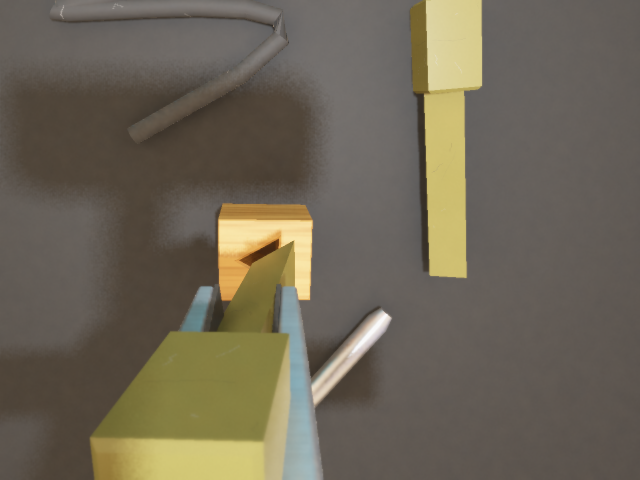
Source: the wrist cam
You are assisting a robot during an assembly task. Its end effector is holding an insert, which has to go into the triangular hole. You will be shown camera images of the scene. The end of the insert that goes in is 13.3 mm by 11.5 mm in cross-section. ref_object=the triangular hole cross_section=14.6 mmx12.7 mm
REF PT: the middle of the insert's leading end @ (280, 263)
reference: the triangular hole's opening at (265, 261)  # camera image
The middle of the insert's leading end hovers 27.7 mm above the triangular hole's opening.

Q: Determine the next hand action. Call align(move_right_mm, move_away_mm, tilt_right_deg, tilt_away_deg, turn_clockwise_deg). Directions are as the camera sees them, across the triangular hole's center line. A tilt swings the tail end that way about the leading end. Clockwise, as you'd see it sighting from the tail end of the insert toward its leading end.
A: align(-4.4, 7.3, 9, 2, 2)
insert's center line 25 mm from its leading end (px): (268, 294)
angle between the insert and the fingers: 24.2°
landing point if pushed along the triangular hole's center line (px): (276, 237)
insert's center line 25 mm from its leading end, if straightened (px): (286, 296)
